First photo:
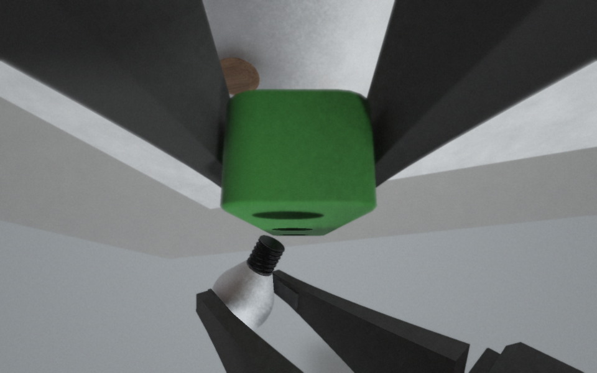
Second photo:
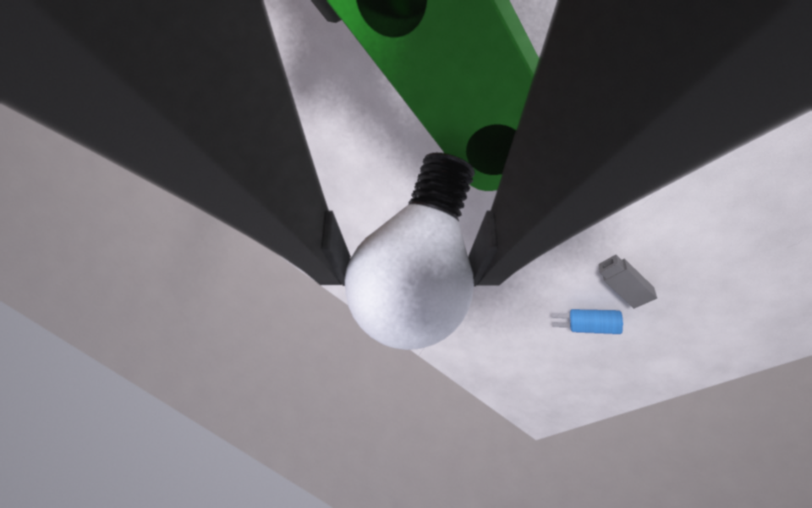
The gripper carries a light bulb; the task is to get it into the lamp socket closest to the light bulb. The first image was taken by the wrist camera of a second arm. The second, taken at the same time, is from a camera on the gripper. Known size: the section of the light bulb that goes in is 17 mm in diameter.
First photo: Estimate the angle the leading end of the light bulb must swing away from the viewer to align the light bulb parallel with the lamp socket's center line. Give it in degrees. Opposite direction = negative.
22
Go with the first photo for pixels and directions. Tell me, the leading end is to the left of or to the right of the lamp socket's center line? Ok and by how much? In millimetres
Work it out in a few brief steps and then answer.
Leading end at (272, 242), lamp socket at (294, 235)
Gap along the axis ≈ 4.5 mm
Pushed straight in, it lands at (272, 234)
Its miss has a component of 21.3 px to the left
Scale that way ≈ 1.69 px/mm
Offset = 21.3 / 1.69 = 12.6 mm
Final answer: left, 12.6 mm
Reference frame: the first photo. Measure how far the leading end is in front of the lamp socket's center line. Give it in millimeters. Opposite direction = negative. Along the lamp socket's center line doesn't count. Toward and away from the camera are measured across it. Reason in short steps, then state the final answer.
The first photo: leading end at (272, 242), lamp socket at (294, 235)
The second photo: leading end at (449, 164), lamp socket at (495, 151)
Let g be the gap along the axis, d the offset away from the first photo's camera, and s the offset to the right in the first photo
s ≈ -12.6 mm
In the first photo it looks 4.2 mm out along the axis: 1.0 g + 0.05 d = 4.2
In the second photo it looks 4.0 mm out along the axis: 0.53 g + 0.74 d - 0.42 s = 4.0
Solving: g = 4.4 mm, d = -4.9 mm
Final answer: 4.9
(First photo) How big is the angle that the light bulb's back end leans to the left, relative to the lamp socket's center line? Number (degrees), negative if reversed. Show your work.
Leading end at (272, 242)
50 mm back along its center line: (234, 313)
If it were straight, that would be at (270, 337)
The difference has a component of 40.3 px to the left
At about 1.77 px/mm, that's 40.3 / 1.77 = 22.8 mm
Its back end leans asin(22.8 / 50) = 27° that way, so its leading end points to the right
Final answer: 27
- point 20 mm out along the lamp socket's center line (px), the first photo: (294, 269)
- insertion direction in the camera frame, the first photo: [0.00, -0.98, 0.22]
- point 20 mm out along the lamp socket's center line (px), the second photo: (492, 192)
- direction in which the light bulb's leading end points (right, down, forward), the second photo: [0.32, -0.94, 0.11]
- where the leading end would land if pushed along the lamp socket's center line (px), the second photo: (451, 156)
